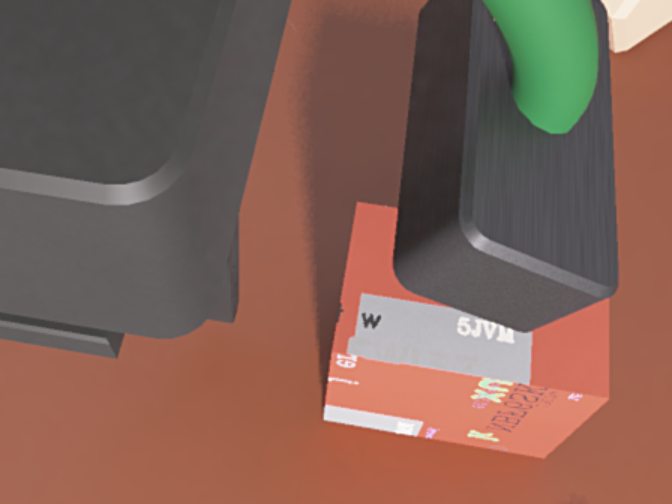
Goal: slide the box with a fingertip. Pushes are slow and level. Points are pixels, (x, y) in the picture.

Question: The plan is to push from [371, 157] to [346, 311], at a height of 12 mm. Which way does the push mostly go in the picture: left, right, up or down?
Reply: down

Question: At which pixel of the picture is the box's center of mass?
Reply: [455, 337]

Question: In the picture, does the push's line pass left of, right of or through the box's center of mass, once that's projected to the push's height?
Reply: Left of it

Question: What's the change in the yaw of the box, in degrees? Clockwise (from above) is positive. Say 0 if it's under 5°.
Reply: -21
